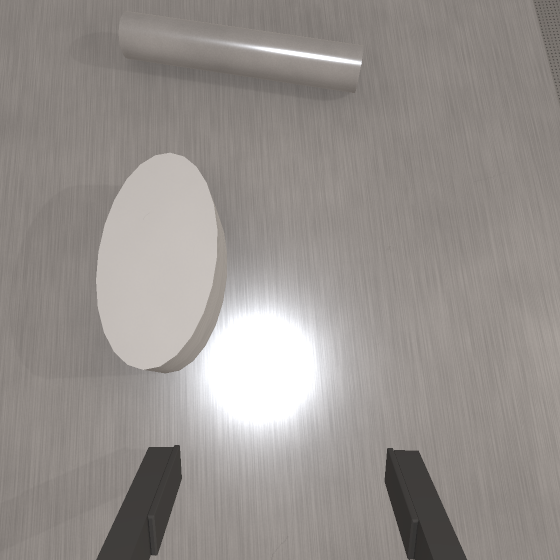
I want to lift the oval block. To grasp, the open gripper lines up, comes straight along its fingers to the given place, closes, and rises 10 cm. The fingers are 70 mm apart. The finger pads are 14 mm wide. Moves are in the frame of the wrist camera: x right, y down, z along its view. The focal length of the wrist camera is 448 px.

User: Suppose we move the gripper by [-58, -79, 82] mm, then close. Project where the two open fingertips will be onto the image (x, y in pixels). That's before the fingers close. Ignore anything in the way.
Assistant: [104, 247] and [237, 249]

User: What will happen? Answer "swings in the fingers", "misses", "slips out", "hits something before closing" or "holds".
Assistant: holds

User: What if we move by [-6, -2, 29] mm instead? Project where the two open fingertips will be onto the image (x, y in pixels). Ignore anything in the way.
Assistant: [181, 428] and [353, 431]

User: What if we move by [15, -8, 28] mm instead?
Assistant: [234, 413] and [407, 415]
